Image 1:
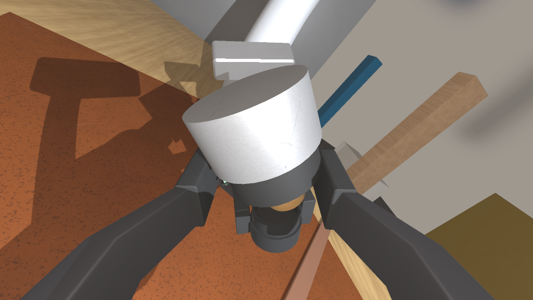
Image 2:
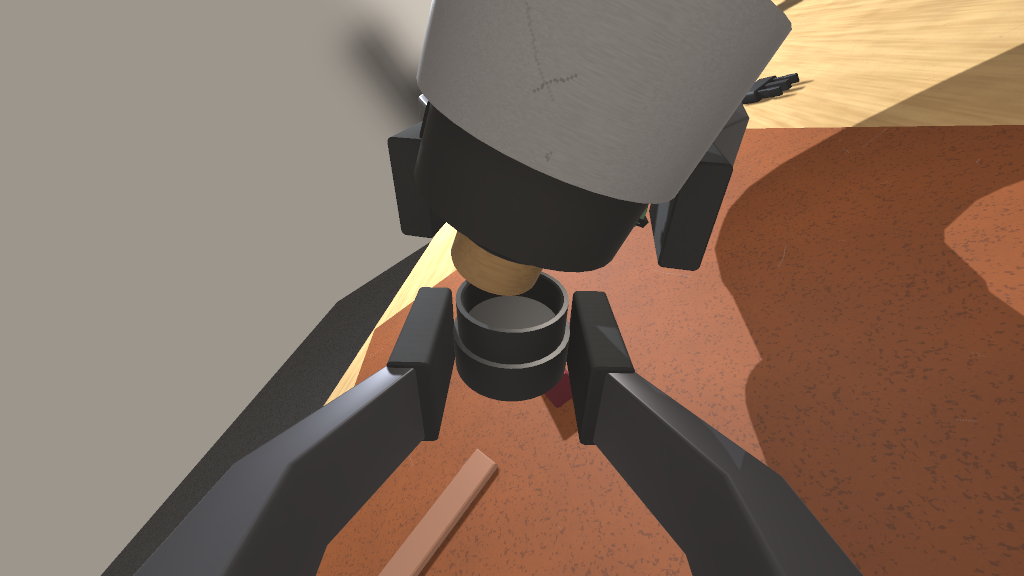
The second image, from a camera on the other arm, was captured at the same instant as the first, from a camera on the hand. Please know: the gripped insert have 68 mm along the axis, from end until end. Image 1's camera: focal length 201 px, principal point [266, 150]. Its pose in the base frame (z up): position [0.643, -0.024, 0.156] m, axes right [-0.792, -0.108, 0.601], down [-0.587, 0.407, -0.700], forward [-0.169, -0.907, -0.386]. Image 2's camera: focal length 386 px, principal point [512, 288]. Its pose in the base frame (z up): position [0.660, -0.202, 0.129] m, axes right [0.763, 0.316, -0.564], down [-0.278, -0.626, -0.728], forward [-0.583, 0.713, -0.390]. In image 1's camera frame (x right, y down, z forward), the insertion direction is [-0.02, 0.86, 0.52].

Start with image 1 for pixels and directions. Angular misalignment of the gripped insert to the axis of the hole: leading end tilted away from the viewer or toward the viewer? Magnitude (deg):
away, 3°
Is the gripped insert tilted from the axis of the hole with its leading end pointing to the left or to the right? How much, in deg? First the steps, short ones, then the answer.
Leading end at [286, 195]
50 mm back along its center line: [257, 125]
If it were straight, that would be at [293, 119]
The difference has a component of 35.3 px to the left
At about 2.05 px/mm, that's 35.3 / 2.05 = 17.2 mm
Its back end leans asin(17.2 / 50) = 20° that way, so its leading end points to the right
Final answer: right, 20°
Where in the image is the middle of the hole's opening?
[276, 204]
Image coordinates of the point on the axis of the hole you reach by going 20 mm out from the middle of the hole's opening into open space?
[277, 180]
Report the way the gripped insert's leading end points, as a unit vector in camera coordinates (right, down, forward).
[0.33, 0.81, 0.49]
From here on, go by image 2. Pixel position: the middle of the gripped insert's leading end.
[493, 266]
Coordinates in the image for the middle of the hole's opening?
[512, 295]
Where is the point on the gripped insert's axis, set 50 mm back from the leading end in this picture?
[577, 71]
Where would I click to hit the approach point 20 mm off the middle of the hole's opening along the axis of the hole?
[513, 230]
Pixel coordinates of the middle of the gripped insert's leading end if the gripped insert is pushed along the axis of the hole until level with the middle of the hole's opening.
[493, 291]
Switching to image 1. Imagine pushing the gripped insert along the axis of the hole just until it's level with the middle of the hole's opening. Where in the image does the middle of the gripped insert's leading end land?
[285, 205]
